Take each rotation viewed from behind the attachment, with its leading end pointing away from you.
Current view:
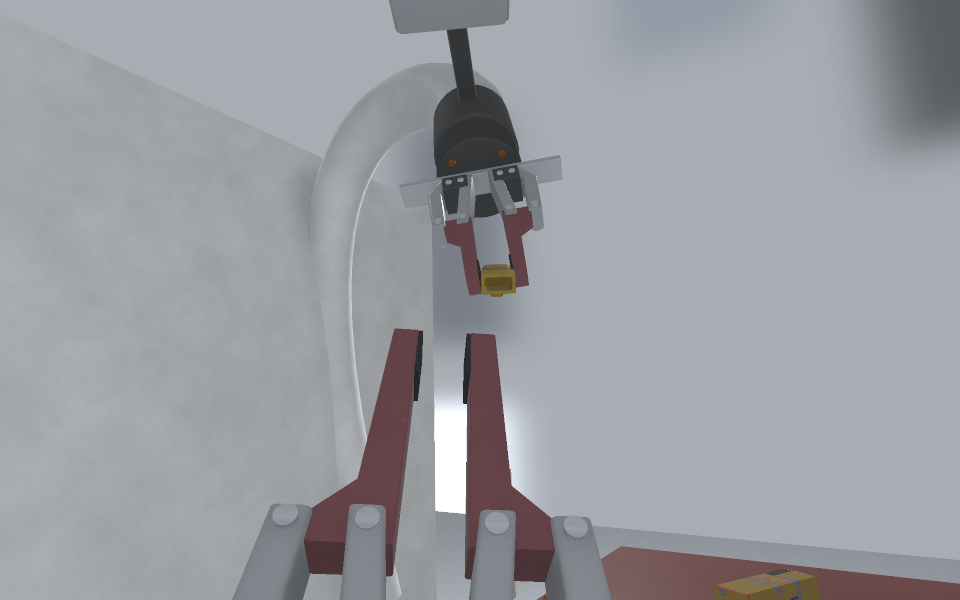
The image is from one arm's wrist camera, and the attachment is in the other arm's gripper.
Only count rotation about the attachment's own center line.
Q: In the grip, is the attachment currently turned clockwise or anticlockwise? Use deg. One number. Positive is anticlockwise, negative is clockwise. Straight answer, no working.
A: 8

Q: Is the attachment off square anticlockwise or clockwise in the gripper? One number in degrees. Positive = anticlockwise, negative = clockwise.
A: 8
